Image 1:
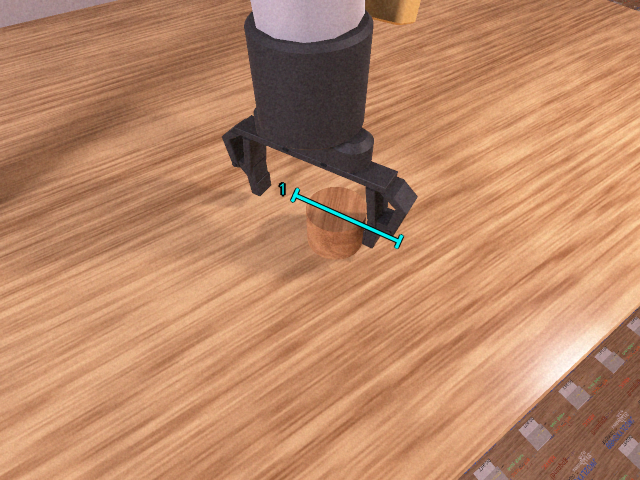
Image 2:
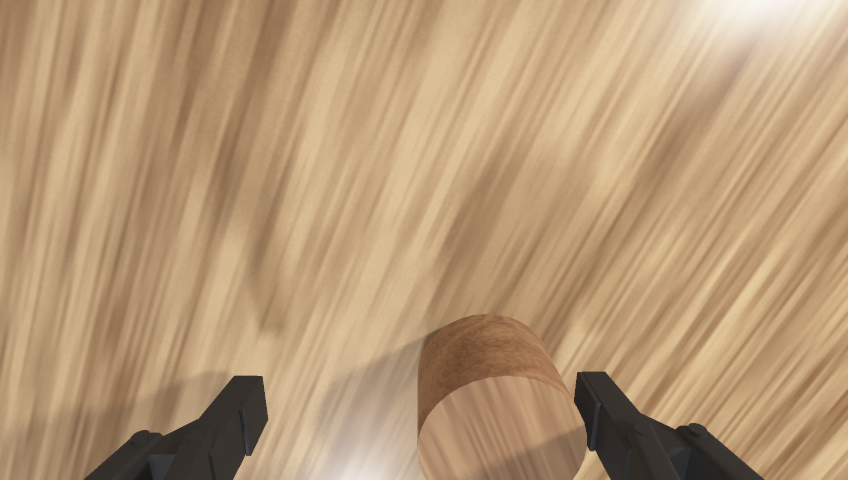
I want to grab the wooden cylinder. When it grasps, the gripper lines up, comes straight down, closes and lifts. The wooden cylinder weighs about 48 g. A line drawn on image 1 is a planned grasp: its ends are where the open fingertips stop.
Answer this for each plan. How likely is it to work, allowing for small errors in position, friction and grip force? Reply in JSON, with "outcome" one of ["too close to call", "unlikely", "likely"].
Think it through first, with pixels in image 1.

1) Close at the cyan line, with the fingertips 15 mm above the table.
Open fingertips: [295, 195] and [399, 241]
Way in: clear.
The fingers overlap it by 24 mm from their tips.
Width at the pads: 49 mm
Once gripped, the pads press on it about 15° from head-on.
Weight: about 48 g
Center of mass: [335, 223], 14 mm horizontally from the middle of where it's gripped
The pads can hold that.
Answer: {"outcome": "likely"}
